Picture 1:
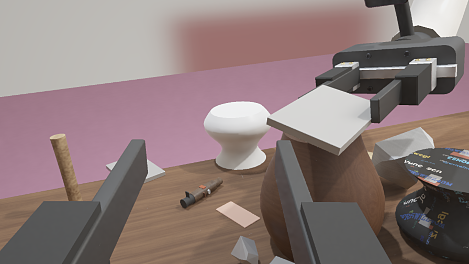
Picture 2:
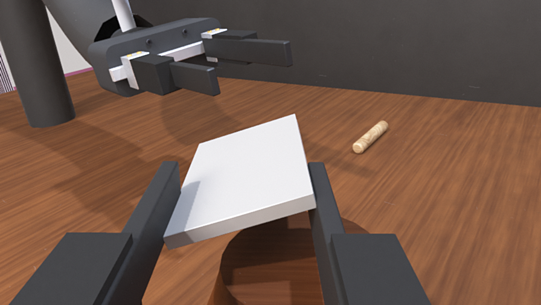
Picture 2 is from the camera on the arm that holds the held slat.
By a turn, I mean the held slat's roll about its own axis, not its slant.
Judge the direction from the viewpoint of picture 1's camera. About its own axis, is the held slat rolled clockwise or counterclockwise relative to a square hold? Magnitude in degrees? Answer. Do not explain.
Clockwise, 18.6 degrees

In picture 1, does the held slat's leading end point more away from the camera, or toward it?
Toward
